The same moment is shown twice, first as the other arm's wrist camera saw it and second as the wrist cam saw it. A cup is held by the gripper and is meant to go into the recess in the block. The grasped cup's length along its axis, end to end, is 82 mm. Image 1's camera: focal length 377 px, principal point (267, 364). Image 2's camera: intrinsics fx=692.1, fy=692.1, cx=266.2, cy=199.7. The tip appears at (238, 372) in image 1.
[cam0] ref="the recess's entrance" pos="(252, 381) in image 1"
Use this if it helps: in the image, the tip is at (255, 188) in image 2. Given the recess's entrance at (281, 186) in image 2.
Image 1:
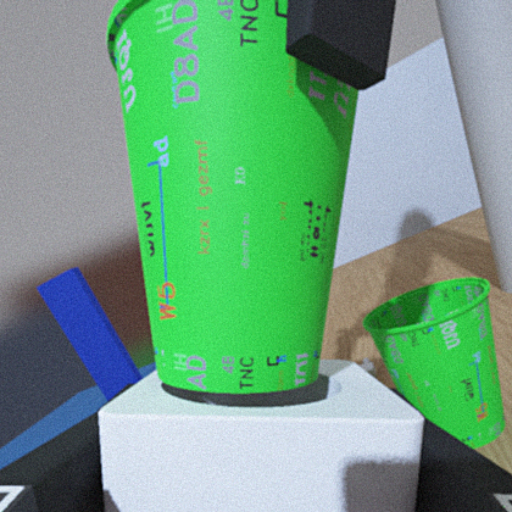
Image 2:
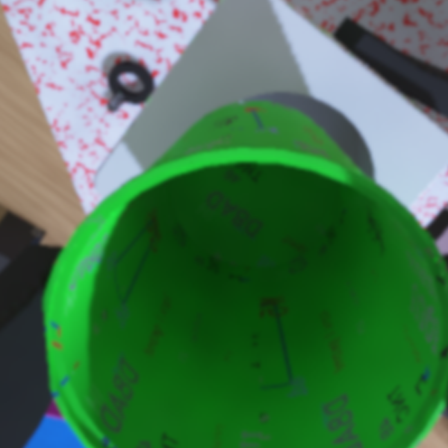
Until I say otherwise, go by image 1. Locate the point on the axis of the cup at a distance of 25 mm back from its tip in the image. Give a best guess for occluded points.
(239, 289)
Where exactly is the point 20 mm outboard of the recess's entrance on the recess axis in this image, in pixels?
(253, 312)
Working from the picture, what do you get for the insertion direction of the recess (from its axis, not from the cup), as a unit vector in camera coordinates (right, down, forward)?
[-0.02, 0.98, 0.18]
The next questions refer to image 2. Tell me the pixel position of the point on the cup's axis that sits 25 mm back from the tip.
(254, 221)
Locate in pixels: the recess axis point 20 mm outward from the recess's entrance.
(283, 211)
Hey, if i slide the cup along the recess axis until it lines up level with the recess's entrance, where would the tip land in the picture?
(255, 186)
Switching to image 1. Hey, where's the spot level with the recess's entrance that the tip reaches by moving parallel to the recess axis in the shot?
(238, 377)
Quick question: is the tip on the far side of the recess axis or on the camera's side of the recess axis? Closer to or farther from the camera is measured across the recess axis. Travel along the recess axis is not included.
Far side
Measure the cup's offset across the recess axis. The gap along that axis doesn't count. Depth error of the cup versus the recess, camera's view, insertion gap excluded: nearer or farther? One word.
farther
